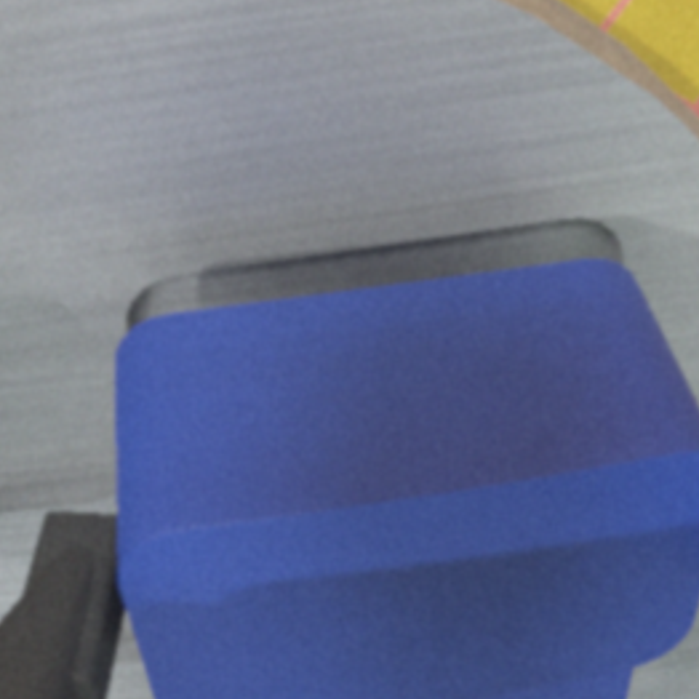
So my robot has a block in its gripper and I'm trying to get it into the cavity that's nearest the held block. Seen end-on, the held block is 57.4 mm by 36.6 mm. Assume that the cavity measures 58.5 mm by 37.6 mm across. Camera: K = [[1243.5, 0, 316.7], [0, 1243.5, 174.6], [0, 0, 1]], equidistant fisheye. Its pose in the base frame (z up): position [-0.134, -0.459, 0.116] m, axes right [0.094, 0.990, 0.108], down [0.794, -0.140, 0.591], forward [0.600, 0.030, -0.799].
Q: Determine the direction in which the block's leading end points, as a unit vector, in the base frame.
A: [0.03, -0.03, -1.00]
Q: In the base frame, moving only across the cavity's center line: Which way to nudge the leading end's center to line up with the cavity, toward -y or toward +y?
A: +y
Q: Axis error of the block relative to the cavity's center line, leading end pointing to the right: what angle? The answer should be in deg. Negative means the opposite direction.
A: -1.7
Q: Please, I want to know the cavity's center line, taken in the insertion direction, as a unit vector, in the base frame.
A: [0.00, 0.00, -1.00]
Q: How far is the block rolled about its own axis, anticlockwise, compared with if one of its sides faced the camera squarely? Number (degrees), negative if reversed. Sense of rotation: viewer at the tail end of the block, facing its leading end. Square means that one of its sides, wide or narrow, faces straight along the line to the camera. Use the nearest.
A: -8.4
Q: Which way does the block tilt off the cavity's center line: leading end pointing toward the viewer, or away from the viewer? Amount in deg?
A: 1.4° away
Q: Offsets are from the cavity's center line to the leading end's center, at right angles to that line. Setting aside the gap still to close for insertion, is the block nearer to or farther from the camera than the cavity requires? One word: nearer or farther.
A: nearer
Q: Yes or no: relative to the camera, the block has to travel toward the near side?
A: No
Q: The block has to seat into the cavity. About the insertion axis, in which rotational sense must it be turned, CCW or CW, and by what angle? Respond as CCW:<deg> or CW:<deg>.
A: CCW:2.5
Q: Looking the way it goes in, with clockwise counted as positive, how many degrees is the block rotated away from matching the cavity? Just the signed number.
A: +2.5
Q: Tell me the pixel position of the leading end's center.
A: [385, 409]
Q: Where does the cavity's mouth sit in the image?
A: [383, 364]
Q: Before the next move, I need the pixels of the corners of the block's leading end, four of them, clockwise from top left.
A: [103, 320], [646, 249], [611, 475], [154, 542]
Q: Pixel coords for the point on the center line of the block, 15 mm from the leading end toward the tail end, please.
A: [410, 510]
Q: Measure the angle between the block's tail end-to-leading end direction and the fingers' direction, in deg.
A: 11.5
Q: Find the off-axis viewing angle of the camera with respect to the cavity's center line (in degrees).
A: 46.1
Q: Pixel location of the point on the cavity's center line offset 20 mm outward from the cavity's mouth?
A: [410, 492]
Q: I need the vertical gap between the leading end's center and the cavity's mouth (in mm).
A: 11.1
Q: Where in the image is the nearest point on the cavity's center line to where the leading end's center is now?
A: [398, 432]
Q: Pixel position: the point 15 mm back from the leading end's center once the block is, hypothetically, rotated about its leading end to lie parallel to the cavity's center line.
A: [406, 513]
